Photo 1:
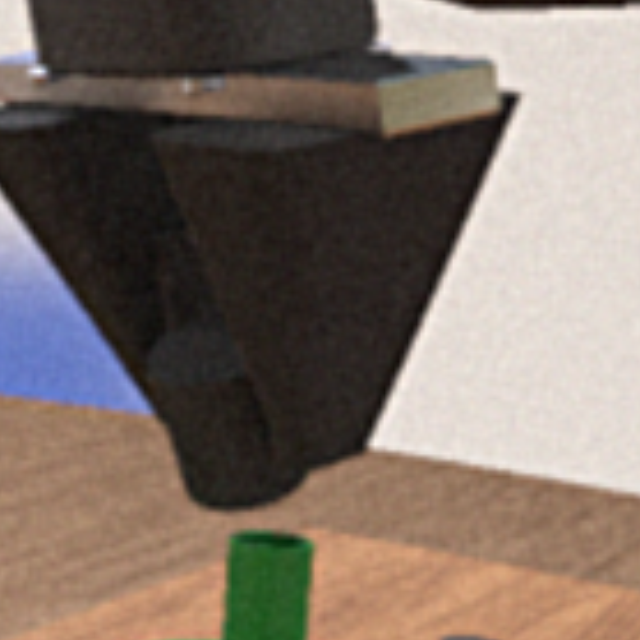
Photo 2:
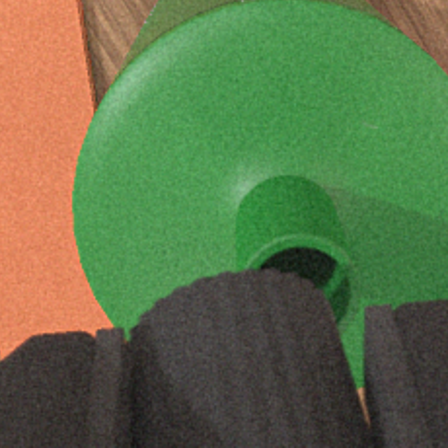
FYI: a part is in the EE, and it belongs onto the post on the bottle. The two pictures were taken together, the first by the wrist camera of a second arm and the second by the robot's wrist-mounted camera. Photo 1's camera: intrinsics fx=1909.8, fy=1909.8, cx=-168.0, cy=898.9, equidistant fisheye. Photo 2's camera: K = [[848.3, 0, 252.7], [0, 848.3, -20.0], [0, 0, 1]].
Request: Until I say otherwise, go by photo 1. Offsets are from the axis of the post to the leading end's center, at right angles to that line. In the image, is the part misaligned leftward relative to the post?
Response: Yes

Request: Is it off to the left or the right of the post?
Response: left

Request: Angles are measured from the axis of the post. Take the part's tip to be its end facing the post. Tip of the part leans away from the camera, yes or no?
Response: Yes

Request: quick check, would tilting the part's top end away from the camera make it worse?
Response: no

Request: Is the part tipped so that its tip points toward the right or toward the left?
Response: Its tip points toward the right.

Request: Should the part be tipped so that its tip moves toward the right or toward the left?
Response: Its tip should move toward the left.

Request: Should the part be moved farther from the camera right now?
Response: No
